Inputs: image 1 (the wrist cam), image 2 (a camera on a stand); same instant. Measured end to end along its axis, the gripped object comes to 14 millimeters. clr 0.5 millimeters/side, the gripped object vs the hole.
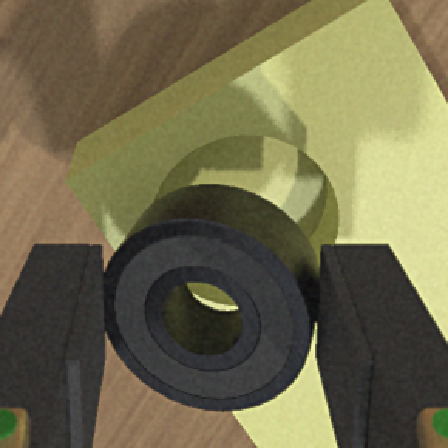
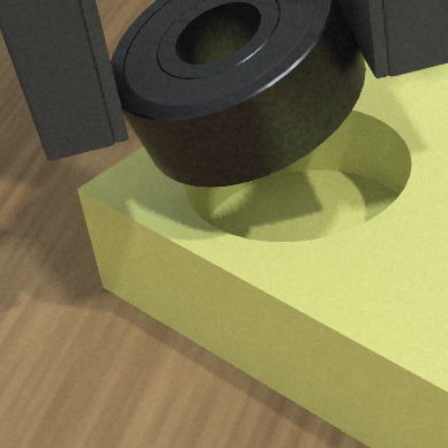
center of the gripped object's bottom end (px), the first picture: [221, 276]
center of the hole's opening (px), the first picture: [245, 223]
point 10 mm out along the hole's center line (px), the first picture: [249, 248]
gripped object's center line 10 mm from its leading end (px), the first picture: [207, 307]
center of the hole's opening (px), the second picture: [297, 169]
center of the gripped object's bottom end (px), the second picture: [254, 101]
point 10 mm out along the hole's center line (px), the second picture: [290, 118]
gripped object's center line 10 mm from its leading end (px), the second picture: [228, 51]
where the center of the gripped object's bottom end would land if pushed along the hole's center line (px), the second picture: [267, 186]
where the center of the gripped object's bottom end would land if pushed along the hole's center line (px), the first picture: [216, 234]
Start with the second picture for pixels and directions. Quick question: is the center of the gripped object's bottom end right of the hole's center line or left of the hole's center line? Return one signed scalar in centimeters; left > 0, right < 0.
0.51
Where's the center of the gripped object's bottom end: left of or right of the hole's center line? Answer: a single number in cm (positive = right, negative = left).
-0.51
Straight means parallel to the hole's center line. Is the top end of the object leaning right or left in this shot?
Left.
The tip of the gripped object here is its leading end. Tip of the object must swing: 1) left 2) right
1
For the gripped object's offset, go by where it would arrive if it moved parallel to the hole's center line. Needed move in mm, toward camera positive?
-3.2 mm
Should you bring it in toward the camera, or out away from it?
Out away from it
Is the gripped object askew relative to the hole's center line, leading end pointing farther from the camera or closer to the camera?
farther
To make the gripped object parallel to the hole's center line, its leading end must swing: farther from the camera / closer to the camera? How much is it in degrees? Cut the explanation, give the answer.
4 degrees closer
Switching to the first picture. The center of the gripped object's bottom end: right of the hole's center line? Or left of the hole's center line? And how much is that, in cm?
0.58 cm left
